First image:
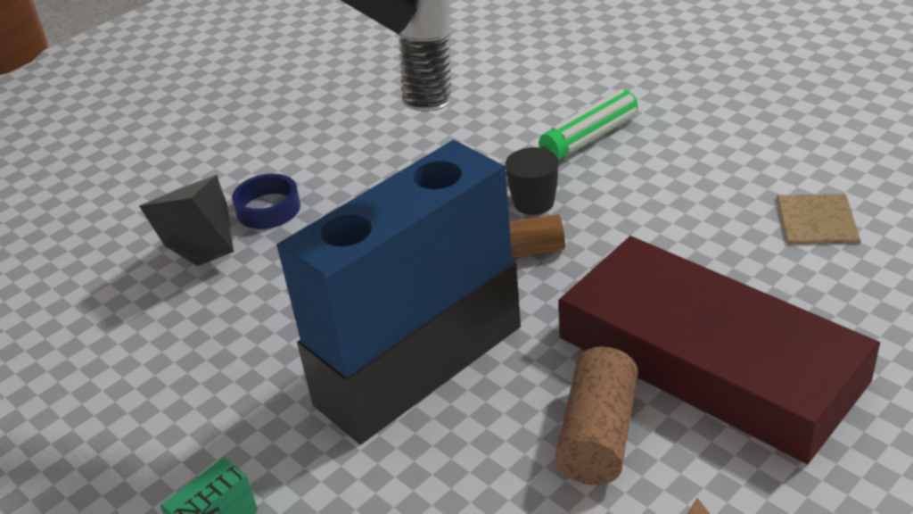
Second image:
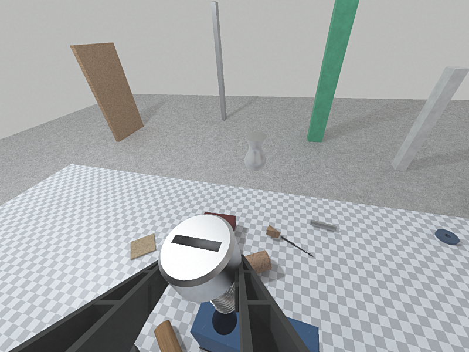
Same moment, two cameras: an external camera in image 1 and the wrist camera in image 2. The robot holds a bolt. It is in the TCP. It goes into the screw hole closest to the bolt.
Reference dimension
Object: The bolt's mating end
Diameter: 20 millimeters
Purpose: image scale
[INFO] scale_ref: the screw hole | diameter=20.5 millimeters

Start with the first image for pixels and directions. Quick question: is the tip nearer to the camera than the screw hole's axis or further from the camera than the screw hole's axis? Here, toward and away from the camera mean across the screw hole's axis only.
Nearer

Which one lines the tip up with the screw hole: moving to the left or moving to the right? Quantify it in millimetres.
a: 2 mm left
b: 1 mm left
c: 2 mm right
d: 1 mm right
d

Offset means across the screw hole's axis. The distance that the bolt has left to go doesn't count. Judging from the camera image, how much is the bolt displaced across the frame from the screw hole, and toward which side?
1 mm toward the left

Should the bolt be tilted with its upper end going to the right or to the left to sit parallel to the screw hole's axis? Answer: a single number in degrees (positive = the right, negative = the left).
-5.0

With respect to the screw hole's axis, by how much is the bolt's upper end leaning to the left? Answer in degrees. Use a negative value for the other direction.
-5.0

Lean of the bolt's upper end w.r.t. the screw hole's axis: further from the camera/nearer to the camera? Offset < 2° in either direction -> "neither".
Further

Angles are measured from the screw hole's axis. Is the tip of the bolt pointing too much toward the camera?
Yes

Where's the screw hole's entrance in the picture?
[437, 175]

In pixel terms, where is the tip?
[426, 101]

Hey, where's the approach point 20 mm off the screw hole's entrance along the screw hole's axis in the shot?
[432, 134]

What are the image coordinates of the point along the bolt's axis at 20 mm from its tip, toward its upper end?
[425, 53]

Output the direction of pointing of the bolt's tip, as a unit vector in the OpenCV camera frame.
[0.01, 0.85, 0.53]

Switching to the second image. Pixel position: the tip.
[226, 297]

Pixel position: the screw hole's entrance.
[224, 319]

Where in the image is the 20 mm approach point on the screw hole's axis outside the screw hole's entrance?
[222, 310]

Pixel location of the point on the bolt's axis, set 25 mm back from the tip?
[217, 281]

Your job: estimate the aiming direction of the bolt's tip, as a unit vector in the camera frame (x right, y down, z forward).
[0.20, 0.78, 0.60]

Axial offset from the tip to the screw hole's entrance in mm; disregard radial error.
39 mm

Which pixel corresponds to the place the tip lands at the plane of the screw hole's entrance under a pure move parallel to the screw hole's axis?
[230, 315]

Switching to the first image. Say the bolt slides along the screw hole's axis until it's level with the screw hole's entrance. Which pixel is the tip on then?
[436, 182]

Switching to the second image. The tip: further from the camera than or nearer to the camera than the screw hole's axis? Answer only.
Further

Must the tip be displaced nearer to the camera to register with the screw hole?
Yes
